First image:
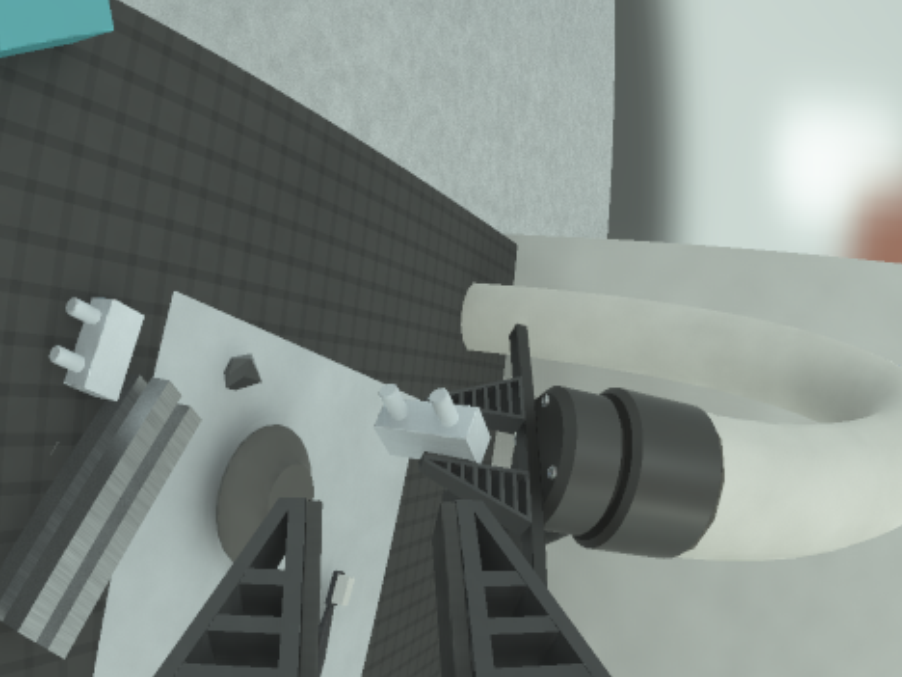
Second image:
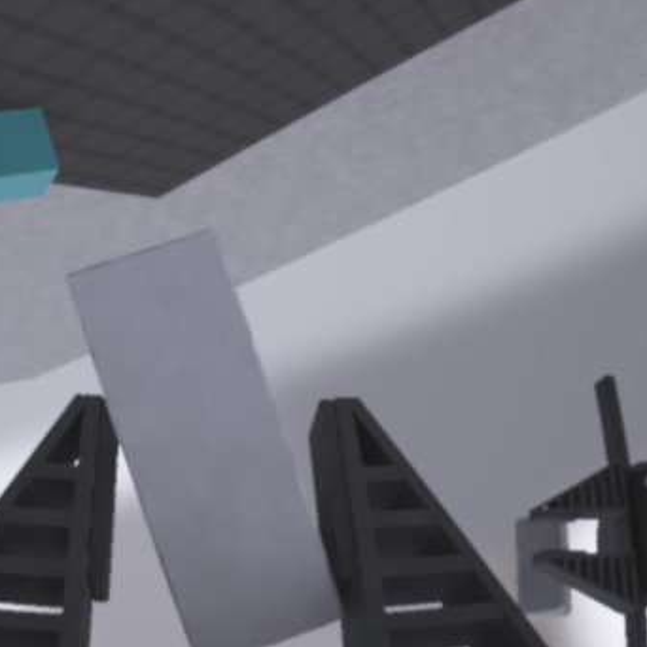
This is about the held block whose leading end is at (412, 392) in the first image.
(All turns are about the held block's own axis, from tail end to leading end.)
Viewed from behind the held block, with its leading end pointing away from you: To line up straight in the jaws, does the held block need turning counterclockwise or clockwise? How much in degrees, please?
20° clockwise

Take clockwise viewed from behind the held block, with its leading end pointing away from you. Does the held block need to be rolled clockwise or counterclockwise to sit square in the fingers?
clockwise

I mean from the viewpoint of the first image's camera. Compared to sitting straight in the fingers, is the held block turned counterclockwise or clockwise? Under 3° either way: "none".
clockwise

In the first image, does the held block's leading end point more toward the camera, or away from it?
toward

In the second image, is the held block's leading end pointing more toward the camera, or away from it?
away

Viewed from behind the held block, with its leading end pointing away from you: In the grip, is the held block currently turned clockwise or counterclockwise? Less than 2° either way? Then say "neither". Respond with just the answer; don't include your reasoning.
counterclockwise
